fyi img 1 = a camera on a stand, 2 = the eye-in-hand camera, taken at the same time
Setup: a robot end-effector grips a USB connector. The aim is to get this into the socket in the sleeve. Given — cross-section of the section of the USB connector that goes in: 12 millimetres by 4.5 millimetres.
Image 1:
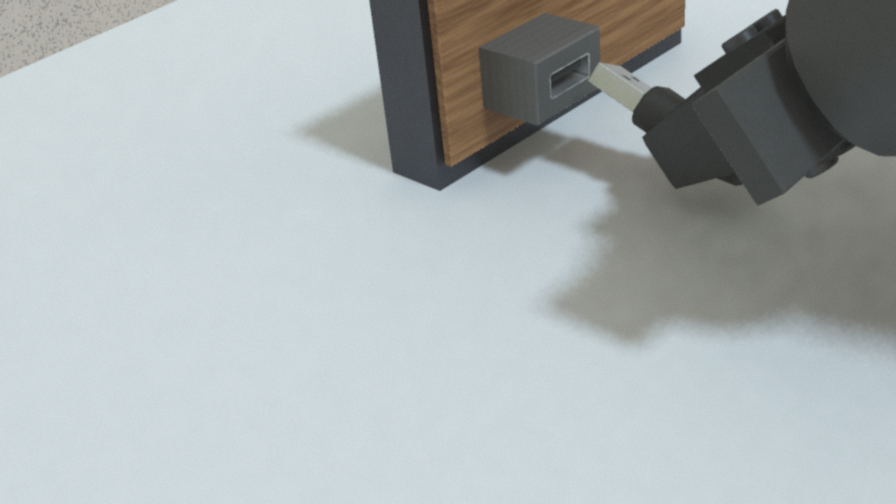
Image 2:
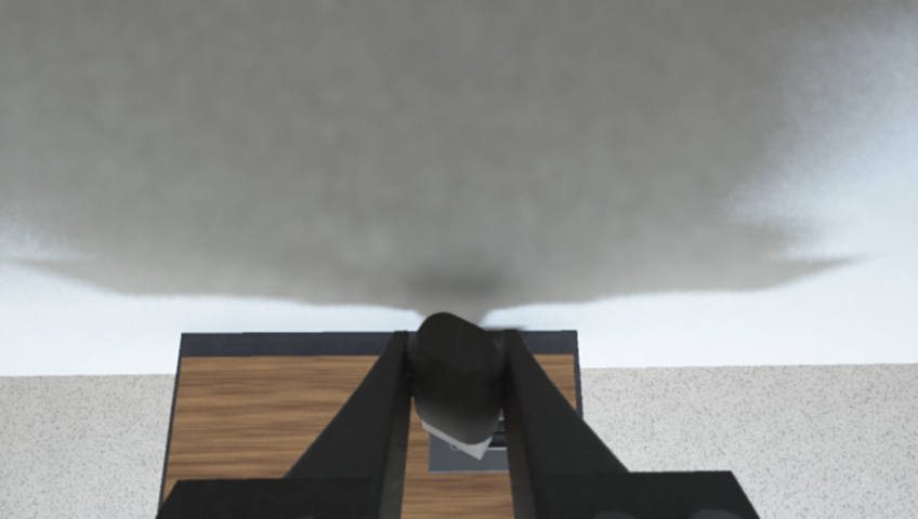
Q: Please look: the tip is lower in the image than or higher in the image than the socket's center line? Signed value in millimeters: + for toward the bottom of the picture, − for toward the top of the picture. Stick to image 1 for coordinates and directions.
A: -2
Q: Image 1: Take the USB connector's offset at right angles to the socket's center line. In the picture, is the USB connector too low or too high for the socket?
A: It's too high in the picture.
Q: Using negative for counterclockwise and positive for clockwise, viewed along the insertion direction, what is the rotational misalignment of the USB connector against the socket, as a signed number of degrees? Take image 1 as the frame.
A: +29°
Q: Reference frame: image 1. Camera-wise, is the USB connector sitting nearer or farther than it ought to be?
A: farther
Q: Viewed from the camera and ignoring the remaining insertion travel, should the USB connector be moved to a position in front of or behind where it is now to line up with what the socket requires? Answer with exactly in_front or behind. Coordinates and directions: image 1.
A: in_front
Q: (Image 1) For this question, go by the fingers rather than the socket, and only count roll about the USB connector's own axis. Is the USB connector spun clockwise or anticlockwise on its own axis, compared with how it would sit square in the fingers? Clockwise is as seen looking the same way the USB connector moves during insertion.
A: Clockwise
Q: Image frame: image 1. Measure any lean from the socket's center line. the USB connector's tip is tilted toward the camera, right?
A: yes
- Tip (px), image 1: (603, 73)
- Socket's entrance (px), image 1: (570, 75)
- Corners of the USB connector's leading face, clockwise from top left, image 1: (598, 61), (620, 65), (608, 84), (586, 80)
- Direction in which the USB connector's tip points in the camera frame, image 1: [-0.72, -0.59, 0.37]
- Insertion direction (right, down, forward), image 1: [-0.72, -0.32, 0.61]
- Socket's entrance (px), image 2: (484, 433)
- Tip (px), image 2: (456, 433)
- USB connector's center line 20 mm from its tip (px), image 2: (456, 390)
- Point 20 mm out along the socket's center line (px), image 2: (493, 441)
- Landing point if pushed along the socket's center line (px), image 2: (456, 431)
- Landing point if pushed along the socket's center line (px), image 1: (586, 68)
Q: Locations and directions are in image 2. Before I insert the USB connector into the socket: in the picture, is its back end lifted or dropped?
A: Lifted
